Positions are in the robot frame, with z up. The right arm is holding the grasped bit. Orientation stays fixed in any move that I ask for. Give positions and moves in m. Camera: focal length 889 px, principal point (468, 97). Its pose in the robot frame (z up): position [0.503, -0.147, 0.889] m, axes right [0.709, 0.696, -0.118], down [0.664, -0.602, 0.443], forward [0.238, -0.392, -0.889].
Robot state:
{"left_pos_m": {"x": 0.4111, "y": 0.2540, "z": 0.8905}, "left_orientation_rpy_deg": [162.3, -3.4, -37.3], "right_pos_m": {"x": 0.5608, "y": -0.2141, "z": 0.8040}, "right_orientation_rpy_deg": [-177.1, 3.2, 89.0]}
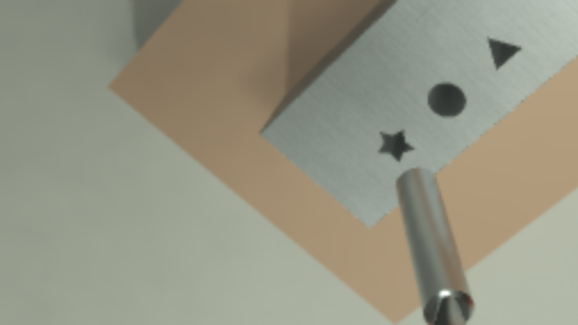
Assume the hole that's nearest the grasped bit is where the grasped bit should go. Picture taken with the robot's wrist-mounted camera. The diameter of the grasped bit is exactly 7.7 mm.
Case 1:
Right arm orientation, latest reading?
[-177.1, 3.2, 89.0]
